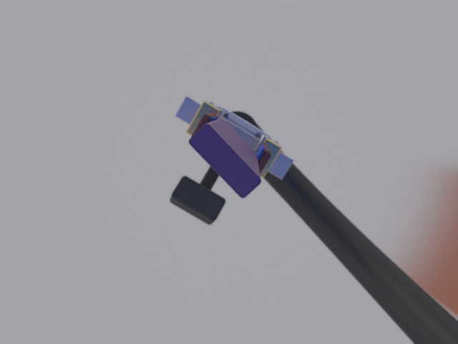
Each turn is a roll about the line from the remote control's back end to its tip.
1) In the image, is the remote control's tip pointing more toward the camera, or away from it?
toward
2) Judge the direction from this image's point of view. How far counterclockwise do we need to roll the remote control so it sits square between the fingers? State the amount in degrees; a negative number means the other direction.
16
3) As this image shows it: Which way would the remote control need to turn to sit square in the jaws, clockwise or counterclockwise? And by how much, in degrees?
16° counterclockwise
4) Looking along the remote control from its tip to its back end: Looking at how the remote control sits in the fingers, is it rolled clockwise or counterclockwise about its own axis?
clockwise
